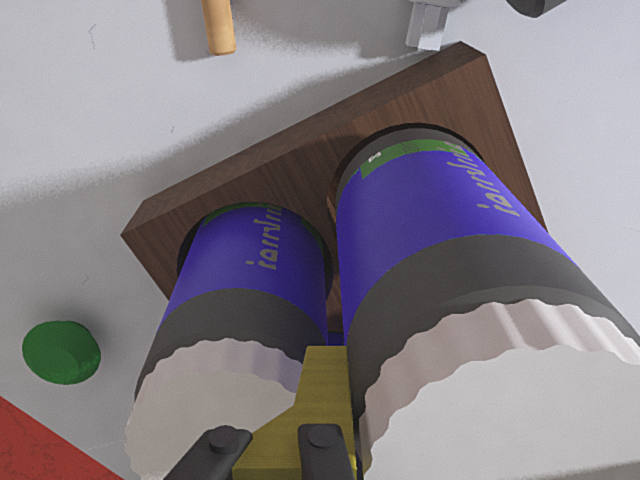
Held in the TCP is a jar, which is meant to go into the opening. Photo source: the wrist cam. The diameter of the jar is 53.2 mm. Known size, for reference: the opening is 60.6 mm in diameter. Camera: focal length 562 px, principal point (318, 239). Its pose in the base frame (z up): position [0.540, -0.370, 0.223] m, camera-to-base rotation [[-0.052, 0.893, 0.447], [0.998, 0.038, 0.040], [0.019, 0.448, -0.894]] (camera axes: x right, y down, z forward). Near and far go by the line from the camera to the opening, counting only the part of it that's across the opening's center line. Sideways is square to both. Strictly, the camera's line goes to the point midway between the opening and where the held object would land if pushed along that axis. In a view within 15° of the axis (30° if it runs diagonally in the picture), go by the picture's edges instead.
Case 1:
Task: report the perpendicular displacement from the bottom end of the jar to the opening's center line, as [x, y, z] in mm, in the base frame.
[4.6, 1.4, 0.0]
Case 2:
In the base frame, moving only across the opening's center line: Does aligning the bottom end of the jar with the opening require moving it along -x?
No
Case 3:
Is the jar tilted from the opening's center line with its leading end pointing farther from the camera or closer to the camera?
Farther
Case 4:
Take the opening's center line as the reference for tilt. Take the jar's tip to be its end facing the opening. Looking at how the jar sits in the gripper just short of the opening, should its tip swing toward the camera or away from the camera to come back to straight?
Its tip should swing 2° toward the camera.
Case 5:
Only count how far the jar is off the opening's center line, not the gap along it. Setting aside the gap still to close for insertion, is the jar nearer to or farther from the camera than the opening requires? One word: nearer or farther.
nearer
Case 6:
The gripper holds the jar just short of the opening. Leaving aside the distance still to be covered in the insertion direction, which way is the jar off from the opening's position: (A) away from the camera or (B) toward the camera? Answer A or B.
B
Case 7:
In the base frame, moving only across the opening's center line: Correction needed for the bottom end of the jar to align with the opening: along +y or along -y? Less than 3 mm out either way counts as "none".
none
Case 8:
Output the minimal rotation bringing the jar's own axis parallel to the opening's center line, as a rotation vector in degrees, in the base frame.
[-1, 2, 0]
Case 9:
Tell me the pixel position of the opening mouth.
(409, 204)
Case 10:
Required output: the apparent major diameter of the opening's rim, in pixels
168 px
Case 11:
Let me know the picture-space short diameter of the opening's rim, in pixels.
149 px
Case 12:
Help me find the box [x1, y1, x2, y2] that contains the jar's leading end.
[341, 133, 482, 265]
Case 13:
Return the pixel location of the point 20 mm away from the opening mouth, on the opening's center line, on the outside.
(419, 227)
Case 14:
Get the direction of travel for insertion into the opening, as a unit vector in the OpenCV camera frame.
[-0.02, -0.45, 0.89]
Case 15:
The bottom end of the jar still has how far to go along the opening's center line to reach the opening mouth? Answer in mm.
9.8 mm
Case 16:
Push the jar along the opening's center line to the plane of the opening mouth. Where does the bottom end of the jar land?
(407, 192)
